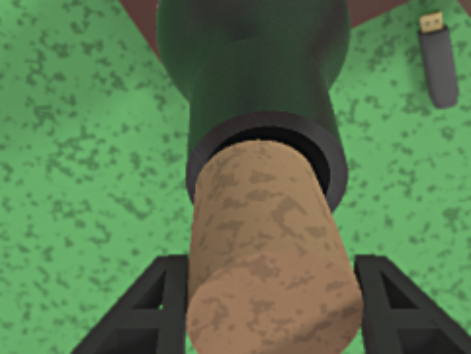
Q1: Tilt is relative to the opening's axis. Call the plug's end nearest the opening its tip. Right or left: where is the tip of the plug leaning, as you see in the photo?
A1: left
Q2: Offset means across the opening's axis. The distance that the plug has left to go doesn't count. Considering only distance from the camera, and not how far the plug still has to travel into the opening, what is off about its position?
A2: It is too close to the camera
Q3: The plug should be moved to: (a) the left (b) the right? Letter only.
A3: b
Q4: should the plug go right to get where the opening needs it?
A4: yes
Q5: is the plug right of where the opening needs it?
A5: no
